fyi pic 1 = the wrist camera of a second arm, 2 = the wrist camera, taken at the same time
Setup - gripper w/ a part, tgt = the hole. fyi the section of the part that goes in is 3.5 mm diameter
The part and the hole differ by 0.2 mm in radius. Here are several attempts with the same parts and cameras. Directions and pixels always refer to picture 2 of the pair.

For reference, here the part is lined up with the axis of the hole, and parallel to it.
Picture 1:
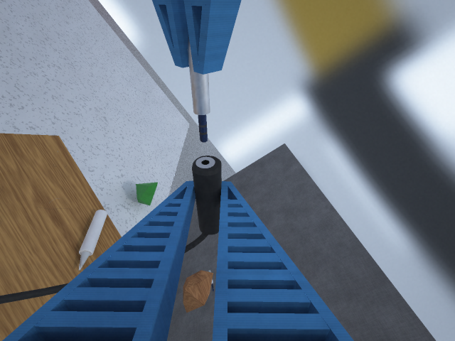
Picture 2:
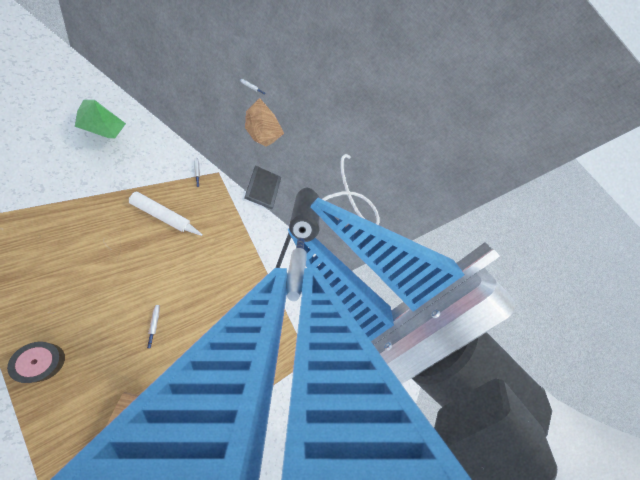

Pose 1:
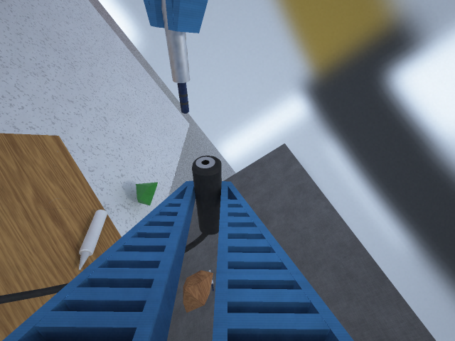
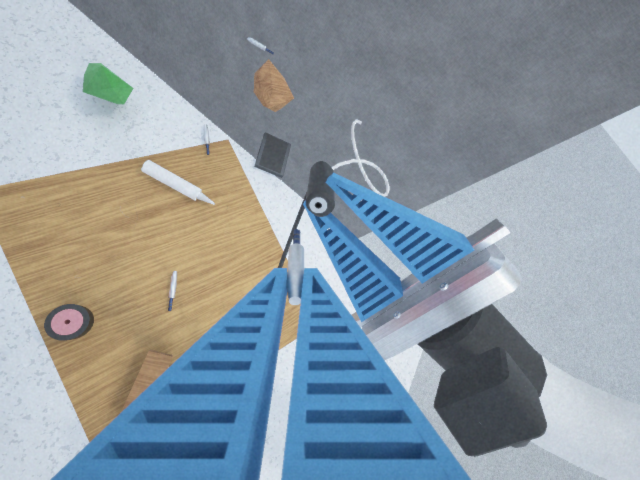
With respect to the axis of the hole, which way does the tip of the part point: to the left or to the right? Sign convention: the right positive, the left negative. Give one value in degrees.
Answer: -4
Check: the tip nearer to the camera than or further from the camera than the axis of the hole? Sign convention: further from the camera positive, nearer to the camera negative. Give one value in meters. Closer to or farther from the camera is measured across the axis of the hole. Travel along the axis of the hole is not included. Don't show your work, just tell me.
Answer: 0.003
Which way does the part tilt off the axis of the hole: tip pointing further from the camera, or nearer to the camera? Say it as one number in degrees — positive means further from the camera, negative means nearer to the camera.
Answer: -2

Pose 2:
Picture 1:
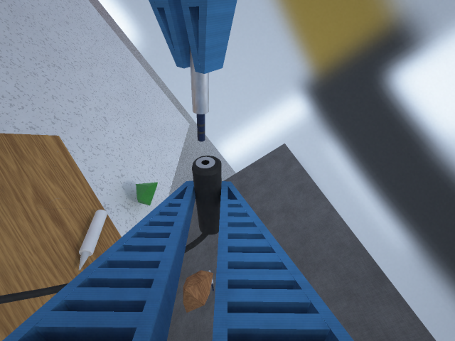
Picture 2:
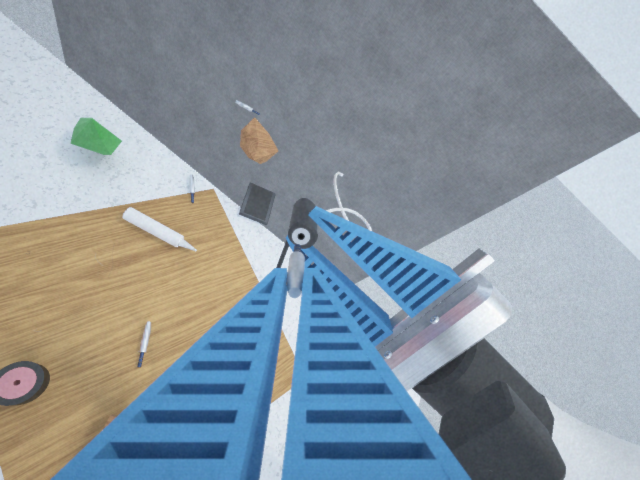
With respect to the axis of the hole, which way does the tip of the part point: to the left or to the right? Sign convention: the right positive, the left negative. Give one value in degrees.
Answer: -1
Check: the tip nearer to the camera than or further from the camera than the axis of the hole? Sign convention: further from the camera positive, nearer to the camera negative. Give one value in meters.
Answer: 0.001
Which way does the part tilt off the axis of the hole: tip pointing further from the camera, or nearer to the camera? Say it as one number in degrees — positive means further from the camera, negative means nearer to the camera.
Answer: 3
